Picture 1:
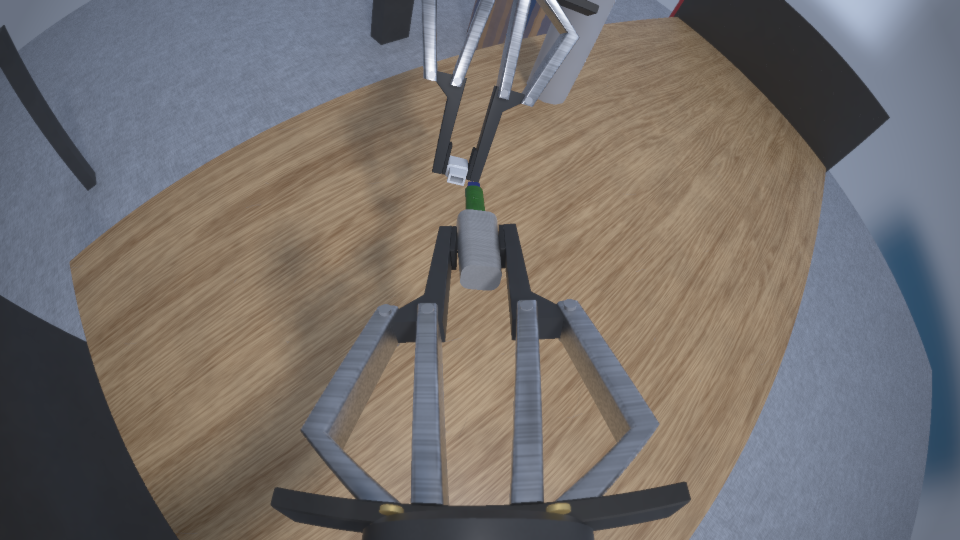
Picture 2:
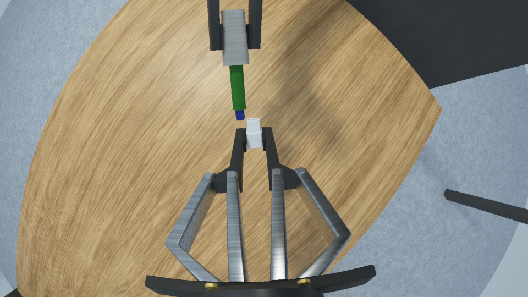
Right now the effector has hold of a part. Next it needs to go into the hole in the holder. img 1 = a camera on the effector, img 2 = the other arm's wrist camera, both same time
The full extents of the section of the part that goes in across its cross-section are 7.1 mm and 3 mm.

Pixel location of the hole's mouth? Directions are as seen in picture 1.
(456, 179)
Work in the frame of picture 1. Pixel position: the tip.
(473, 183)
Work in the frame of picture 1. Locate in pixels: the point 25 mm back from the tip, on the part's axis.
(474, 203)
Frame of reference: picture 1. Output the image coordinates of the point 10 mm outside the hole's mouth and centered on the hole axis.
(456, 187)
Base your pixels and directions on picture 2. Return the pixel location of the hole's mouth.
(253, 119)
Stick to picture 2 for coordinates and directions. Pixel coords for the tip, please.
(240, 120)
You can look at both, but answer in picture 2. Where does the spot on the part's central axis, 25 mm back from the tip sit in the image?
(237, 89)
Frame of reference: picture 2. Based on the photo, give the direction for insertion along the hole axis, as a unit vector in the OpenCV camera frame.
[0.04, 0.88, 0.46]
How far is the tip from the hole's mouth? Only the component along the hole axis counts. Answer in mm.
0 mm
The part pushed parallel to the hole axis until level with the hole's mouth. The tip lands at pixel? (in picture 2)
(240, 120)
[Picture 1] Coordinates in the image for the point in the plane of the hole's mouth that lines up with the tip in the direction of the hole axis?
(473, 183)
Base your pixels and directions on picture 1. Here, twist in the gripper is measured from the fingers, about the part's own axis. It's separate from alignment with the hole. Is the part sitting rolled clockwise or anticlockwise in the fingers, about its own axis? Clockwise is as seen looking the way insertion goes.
Clockwise
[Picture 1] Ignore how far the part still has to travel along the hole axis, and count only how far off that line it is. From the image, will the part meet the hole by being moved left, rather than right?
Yes
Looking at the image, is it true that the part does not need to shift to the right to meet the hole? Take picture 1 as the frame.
Yes
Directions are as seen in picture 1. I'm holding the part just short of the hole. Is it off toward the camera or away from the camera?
It's off away from the camera.
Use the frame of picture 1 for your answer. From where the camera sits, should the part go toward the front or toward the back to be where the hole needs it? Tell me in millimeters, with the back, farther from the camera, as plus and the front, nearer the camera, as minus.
-3 mm
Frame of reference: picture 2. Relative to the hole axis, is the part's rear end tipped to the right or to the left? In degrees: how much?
0°
